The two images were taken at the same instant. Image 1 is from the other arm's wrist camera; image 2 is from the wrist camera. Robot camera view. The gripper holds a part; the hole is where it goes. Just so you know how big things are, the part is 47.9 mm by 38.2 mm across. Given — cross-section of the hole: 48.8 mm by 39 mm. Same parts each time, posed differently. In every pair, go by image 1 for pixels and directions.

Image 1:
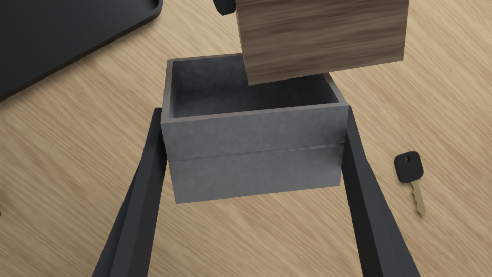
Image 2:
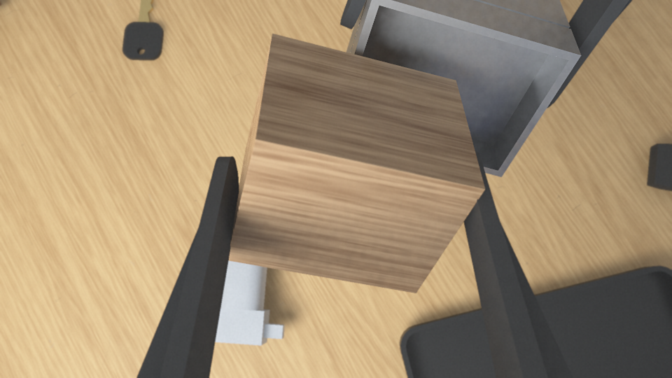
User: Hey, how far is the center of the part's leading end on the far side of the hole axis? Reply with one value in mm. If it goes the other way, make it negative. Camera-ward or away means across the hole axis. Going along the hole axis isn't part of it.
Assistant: 16.1
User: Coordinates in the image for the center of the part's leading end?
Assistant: (312, 47)

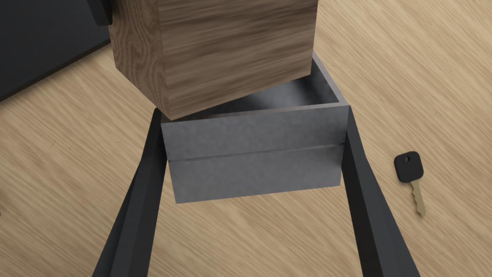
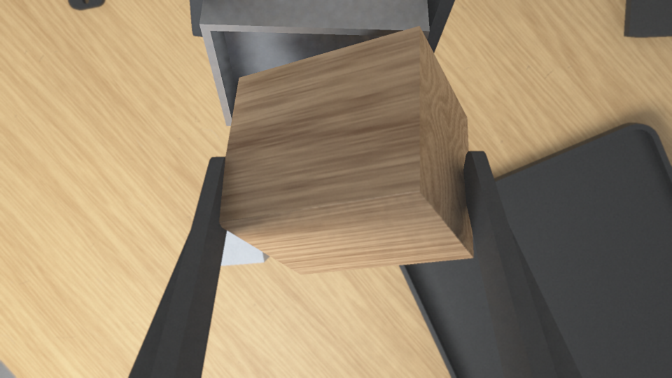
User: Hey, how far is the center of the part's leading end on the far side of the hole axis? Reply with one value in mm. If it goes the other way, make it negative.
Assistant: -0.7
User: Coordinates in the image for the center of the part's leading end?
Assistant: (212, 71)

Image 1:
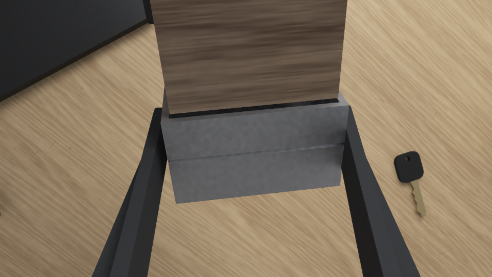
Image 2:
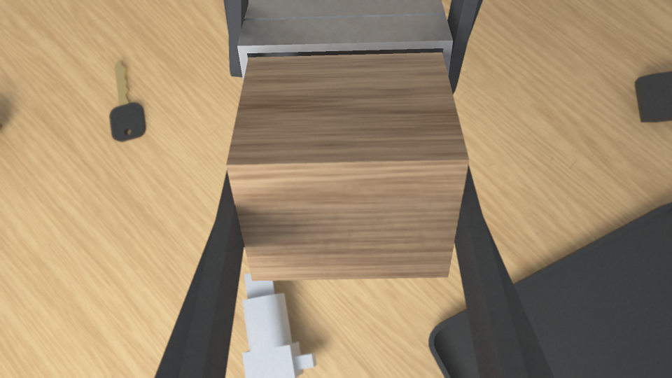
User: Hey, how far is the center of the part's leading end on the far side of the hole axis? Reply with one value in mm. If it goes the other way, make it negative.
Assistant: 0.0
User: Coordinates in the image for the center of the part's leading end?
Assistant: (247, 76)
